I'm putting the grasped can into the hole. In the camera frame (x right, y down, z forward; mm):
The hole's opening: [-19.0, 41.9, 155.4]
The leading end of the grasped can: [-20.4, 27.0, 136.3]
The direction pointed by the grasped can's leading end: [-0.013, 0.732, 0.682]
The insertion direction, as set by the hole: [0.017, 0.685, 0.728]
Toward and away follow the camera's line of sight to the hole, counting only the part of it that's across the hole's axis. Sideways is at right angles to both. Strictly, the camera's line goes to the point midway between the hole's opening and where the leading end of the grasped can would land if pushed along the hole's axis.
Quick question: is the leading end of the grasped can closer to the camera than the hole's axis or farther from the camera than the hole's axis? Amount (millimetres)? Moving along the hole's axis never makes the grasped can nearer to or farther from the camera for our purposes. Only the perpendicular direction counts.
closer, 2 mm
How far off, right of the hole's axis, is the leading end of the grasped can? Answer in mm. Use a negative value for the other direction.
-2
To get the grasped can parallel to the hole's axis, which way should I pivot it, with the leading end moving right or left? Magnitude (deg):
right, 3 degrees
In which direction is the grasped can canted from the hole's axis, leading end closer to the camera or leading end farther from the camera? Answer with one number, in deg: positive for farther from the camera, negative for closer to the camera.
-3
